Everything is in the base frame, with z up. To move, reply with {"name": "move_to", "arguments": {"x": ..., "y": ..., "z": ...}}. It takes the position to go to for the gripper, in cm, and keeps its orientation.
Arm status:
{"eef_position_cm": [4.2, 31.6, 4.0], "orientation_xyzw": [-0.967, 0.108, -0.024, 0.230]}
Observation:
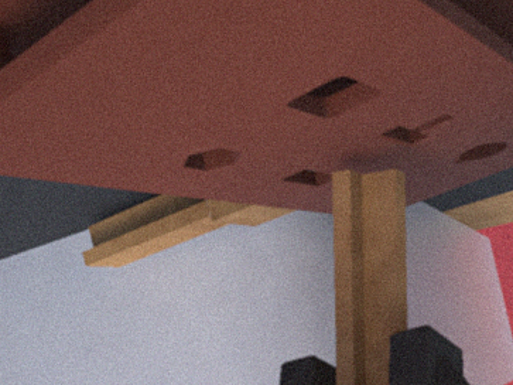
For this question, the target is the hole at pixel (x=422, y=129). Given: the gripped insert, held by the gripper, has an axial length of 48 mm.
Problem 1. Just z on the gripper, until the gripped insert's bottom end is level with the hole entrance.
{"name": "move_to", "arguments": {"x": 4.2, "y": 31.6, "z": 3.7}}
